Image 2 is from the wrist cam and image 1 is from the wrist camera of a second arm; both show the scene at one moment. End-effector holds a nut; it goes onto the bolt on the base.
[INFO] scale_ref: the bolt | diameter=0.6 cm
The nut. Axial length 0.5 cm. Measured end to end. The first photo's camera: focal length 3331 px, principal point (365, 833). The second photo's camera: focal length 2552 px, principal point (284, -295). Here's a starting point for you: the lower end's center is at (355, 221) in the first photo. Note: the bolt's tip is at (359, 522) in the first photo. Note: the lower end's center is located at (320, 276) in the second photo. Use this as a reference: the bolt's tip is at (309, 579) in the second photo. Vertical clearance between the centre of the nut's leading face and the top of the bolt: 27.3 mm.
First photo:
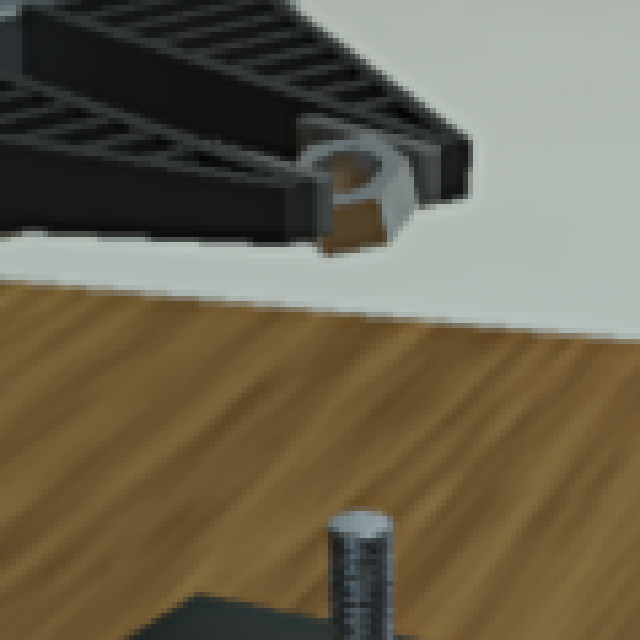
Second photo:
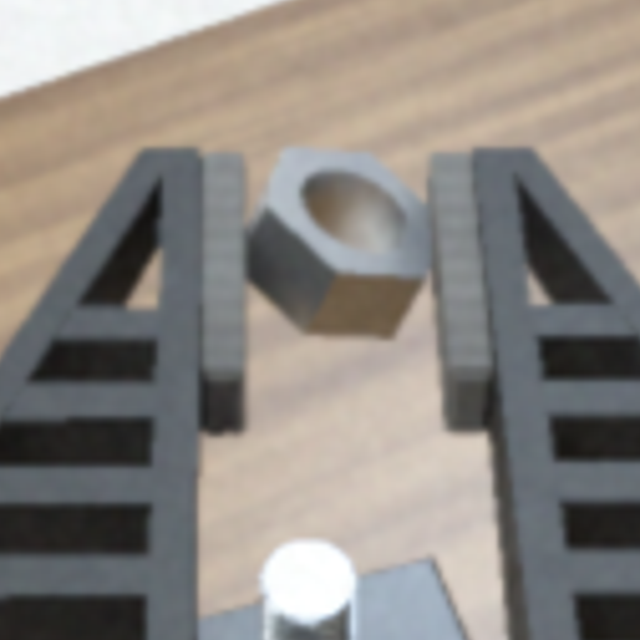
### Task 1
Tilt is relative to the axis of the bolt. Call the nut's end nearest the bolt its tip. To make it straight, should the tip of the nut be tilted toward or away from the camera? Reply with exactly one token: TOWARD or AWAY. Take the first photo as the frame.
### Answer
TOWARD
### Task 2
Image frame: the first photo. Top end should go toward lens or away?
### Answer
away
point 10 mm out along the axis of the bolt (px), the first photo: (359, 415)
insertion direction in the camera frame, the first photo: [0.01, 0.90, 0.44]
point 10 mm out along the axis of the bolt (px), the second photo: (311, 475)
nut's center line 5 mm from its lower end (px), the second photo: (354, 211)
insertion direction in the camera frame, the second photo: [-0.01, 0.82, 0.57]
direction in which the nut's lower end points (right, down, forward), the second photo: [-0.37, 0.81, 0.45]
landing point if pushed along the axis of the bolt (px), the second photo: (311, 581)
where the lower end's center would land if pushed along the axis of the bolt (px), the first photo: (357, 522)
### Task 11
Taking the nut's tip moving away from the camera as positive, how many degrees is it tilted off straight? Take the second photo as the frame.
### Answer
-7°
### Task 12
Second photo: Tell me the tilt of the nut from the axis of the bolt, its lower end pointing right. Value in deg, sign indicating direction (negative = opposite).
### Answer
-21
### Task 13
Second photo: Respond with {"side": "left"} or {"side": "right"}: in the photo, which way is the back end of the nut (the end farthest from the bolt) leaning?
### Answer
{"side": "right"}
